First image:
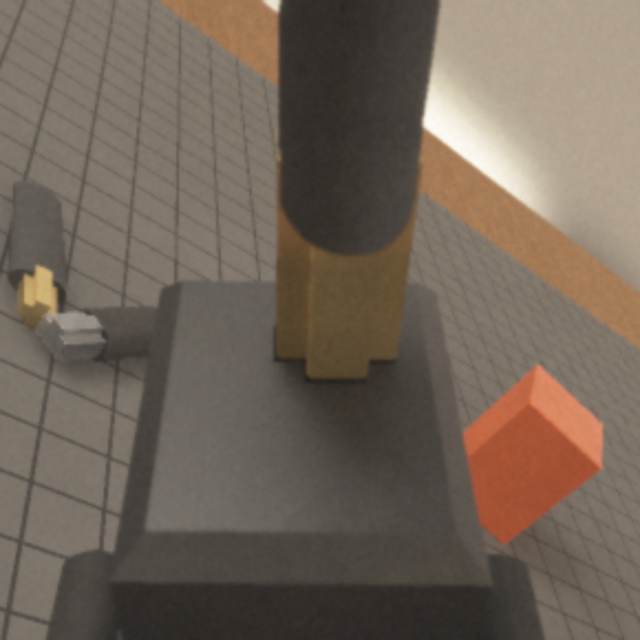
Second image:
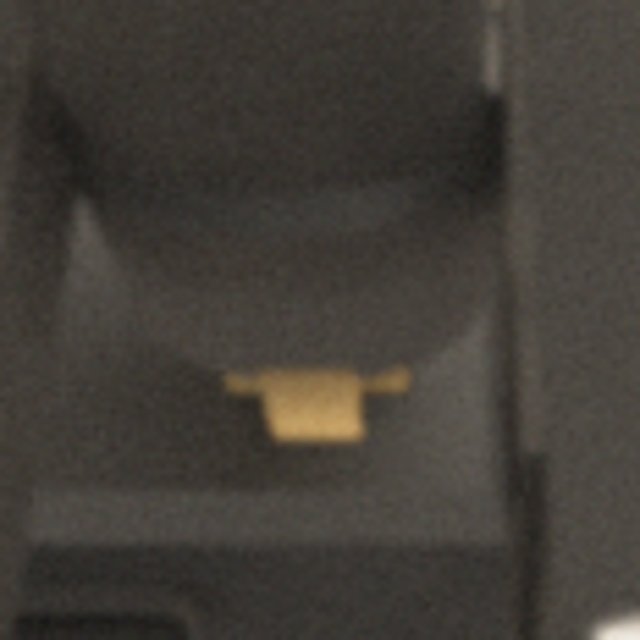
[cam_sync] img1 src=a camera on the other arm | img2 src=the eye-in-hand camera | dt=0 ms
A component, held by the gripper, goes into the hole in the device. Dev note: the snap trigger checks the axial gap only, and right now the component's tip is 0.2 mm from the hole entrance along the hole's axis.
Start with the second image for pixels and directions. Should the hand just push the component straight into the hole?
Yes. It's lined up and straight, so guide it straight in.
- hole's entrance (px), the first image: (333, 344)
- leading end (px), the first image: (335, 342)
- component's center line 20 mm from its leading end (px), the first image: (352, 87)
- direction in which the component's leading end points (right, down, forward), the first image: [-0.01, 0.65, 0.76]
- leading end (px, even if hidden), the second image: (321, 351)
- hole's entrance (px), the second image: (321, 349)
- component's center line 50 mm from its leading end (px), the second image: (261, 29)
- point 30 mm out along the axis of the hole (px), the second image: (293, 189)
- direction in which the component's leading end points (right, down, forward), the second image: [0.00, 0.39, 0.92]
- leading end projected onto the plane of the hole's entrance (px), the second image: (321, 352)
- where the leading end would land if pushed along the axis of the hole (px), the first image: (335, 344)
